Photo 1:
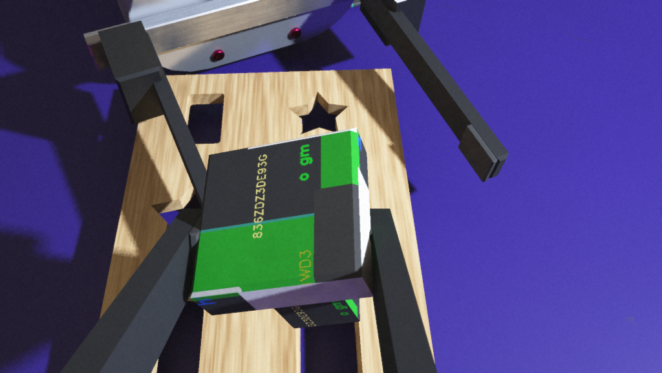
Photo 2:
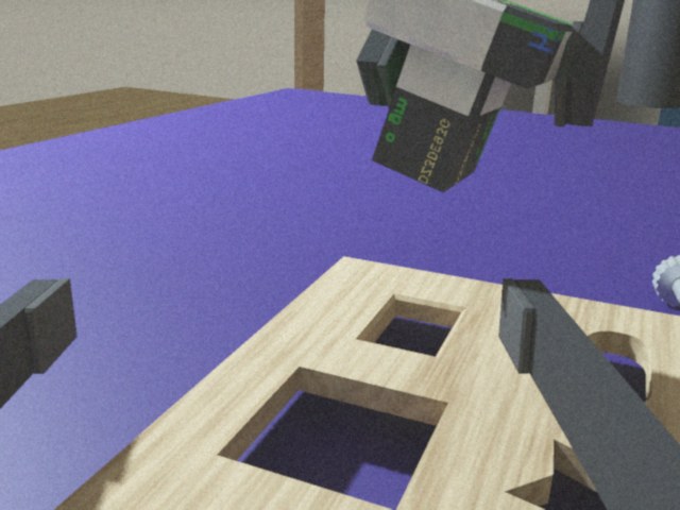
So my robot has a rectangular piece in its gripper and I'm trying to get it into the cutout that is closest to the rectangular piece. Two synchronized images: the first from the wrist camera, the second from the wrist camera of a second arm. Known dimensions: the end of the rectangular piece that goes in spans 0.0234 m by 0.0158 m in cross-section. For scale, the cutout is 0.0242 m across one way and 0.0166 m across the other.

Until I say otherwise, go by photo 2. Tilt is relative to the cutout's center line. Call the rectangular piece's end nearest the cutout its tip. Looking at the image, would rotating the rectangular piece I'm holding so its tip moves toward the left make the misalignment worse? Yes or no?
Yes
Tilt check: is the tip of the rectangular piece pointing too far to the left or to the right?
left
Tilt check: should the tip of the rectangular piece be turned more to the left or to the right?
right
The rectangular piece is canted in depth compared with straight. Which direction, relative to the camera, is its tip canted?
Away from the camera
